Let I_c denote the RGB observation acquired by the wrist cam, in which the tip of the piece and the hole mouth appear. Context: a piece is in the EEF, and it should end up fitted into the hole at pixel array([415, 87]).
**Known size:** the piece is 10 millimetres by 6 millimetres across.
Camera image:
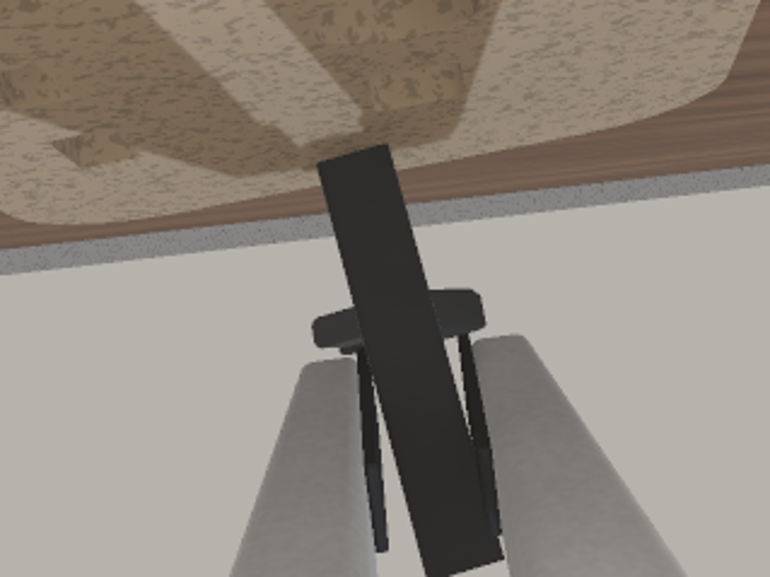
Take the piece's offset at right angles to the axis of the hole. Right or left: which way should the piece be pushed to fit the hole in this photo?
It should be pushed to the right.
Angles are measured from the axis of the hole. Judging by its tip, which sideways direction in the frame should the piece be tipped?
Right
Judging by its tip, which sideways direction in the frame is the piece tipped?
Left
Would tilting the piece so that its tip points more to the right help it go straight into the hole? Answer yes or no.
yes
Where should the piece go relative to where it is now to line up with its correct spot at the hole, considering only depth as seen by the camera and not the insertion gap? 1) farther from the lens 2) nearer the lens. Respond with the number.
2
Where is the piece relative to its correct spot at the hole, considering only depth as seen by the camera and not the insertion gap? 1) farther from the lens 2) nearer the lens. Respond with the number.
1
